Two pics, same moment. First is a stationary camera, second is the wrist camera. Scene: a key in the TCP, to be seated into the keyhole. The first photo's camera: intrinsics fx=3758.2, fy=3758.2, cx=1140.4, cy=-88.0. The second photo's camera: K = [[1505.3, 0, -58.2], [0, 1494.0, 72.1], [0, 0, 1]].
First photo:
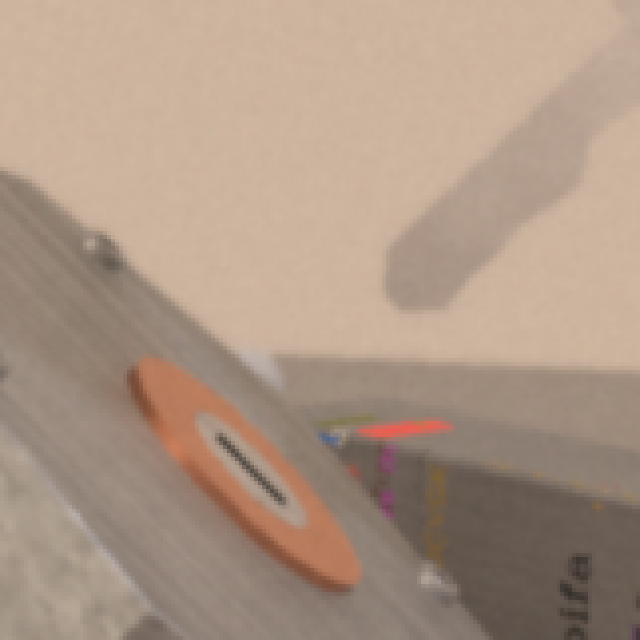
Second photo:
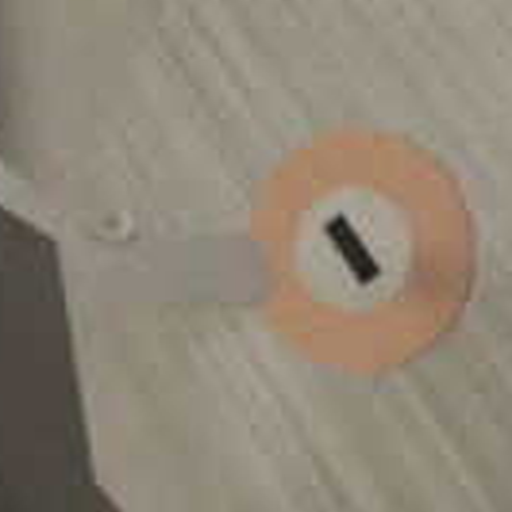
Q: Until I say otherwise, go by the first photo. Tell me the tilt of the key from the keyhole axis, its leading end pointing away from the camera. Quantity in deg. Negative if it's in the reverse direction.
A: -5
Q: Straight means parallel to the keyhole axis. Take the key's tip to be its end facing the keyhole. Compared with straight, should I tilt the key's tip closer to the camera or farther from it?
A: Farther from the camera.
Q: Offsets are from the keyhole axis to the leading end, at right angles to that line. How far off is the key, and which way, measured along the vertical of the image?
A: 2.0 mm toward the top
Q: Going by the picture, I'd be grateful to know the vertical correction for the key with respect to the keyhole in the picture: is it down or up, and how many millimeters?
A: Down, 2.0 mm
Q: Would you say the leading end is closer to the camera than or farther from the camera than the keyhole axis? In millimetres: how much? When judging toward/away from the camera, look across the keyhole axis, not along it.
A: farther, 1.8 mm
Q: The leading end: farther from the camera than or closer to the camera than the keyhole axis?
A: farther
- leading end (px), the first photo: (392, 303)
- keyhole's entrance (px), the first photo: (250, 469)
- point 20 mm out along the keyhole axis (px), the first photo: (420, 309)
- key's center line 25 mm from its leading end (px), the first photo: (603, 104)
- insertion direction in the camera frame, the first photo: [-0.72, 0.69, -0.05]
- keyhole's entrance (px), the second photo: (352, 249)
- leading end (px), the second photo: (265, 266)
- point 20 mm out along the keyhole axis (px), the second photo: (260, 239)
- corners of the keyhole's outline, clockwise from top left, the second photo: (322, 226), (341, 211), (383, 271), (362, 287)
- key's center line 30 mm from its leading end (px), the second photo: (70, 269)
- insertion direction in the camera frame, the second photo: [0.66, 0.14, 0.74]
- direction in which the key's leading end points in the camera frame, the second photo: [0.72, 0.08, 0.69]
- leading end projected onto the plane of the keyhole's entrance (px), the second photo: (348, 273)
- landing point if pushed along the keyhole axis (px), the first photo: (237, 449)
